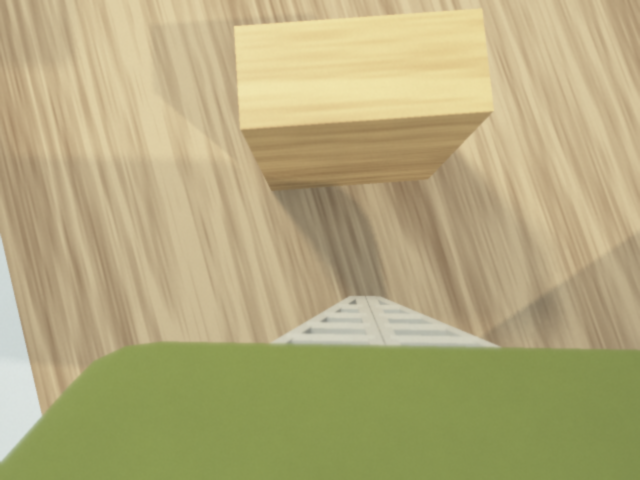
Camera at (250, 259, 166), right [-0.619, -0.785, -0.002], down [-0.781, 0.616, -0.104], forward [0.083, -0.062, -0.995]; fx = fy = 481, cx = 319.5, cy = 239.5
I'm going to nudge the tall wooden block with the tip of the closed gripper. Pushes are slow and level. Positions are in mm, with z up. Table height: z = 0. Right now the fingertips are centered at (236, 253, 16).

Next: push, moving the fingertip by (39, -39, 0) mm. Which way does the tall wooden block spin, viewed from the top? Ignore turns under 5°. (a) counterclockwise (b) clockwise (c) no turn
a

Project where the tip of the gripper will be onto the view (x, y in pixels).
(384, 142)

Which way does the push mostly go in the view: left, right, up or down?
up

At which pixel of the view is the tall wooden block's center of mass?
(352, 120)
